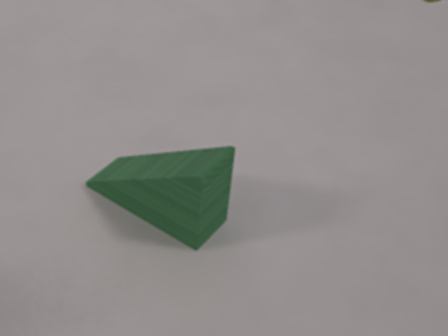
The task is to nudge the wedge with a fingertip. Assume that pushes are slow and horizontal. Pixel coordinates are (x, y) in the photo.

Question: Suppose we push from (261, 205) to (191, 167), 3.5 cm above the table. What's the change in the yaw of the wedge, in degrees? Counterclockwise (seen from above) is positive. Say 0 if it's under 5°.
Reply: 0
